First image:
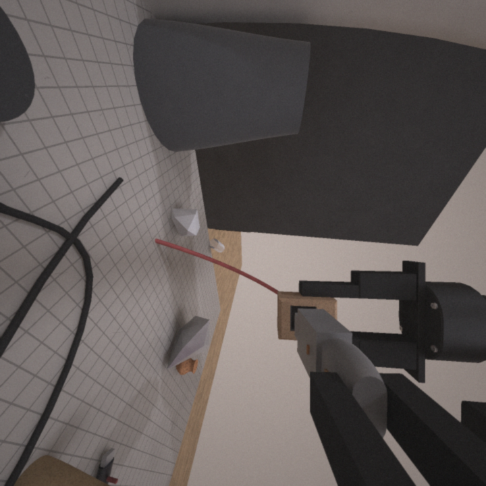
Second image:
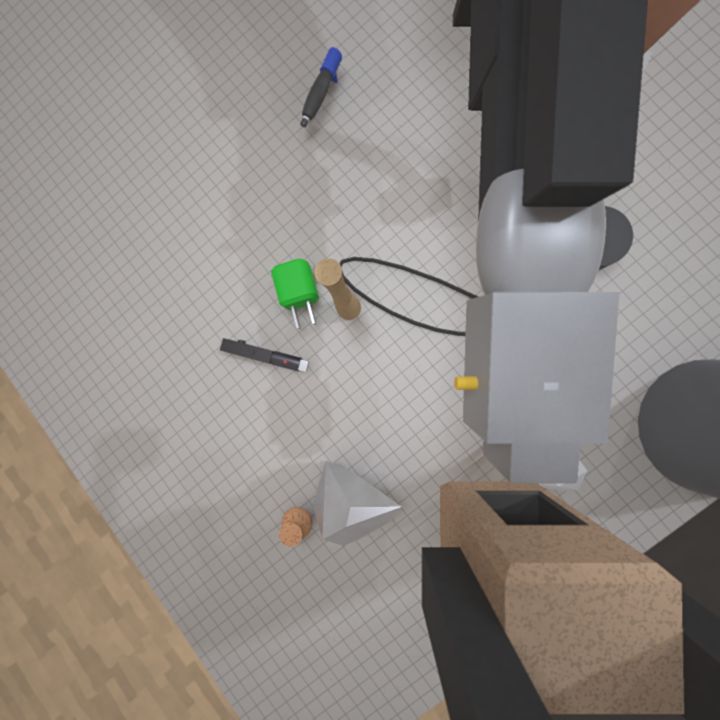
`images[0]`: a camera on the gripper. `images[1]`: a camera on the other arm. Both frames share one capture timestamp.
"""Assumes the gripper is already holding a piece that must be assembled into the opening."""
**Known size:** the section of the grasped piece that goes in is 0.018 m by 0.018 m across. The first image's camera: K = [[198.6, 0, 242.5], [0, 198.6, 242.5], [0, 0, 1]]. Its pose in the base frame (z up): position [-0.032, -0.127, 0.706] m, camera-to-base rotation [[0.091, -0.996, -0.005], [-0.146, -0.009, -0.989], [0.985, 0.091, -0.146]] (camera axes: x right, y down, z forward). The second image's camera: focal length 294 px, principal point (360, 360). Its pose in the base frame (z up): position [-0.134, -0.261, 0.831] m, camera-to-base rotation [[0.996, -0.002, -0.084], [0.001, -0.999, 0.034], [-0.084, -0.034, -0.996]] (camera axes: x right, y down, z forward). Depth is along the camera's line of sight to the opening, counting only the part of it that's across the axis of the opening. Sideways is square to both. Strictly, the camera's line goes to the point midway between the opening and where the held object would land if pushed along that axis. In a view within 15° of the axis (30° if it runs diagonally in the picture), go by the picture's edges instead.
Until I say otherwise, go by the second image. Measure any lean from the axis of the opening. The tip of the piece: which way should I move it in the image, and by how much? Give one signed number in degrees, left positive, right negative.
-3°
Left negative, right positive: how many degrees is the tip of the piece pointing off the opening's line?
-3°
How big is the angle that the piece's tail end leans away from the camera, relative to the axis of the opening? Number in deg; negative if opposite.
-6
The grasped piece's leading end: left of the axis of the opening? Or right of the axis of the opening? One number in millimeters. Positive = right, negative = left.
0
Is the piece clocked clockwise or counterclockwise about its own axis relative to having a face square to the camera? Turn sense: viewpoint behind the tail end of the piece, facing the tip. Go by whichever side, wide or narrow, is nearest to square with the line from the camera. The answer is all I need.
counterclockwise
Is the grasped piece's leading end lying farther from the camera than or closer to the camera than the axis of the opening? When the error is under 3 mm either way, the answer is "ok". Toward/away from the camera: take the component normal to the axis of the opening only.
ok
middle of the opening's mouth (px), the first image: (303, 318)
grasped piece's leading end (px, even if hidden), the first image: (305, 323)
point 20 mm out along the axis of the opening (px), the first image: (307, 328)
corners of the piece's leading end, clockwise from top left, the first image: (295, 312), (316, 313), (316, 335), (294, 334)
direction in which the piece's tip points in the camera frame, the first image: [0.02, 0.00, 1.00]
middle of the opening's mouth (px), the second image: (525, 505)
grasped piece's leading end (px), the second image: (525, 468)
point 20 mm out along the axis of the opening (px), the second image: (524, 438)
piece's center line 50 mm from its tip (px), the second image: (534, 299)
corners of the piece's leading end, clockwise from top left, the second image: (484, 456), (537, 456), (574, 483), (510, 483)
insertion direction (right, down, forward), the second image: [0.00, 1.00, -0.02]
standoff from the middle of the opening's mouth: 11 mm
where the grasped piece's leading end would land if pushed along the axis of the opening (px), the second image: (525, 505)
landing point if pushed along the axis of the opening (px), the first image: (303, 318)
